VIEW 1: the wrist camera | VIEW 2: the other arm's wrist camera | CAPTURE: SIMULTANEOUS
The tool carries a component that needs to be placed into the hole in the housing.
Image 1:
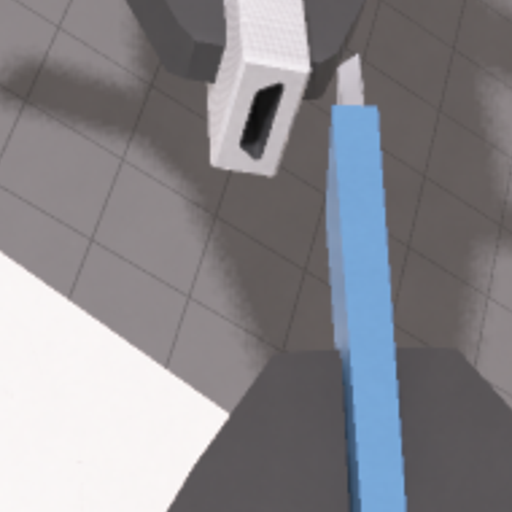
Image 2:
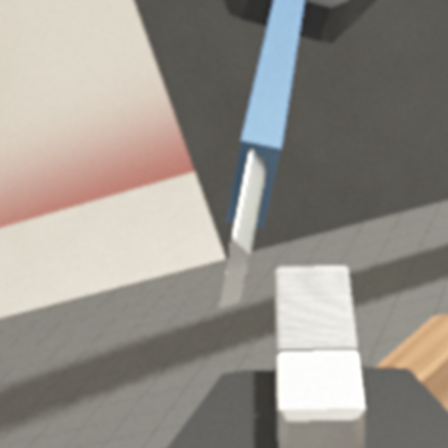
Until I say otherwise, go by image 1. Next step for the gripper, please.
Swing the component's tail end 2 degrees right and 15 degrees farther from the camera, pivoting on its tip. Roll it 12 degrees clockwise, as seen from its tail end. Shift the component 8.3 mm left and 2.5 mm farther from the camera. Then push it straight in.

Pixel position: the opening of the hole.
(260, 120)

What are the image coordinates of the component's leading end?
(346, 97)

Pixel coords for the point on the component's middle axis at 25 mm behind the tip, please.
(355, 221)

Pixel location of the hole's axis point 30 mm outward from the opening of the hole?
(279, 349)

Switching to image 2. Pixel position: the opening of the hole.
(311, 329)

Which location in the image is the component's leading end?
(234, 276)

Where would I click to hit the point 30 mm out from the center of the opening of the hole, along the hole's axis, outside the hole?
(302, 193)

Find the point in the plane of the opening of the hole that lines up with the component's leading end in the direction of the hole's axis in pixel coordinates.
(234, 282)

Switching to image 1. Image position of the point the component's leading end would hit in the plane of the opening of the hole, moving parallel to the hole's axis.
(345, 89)
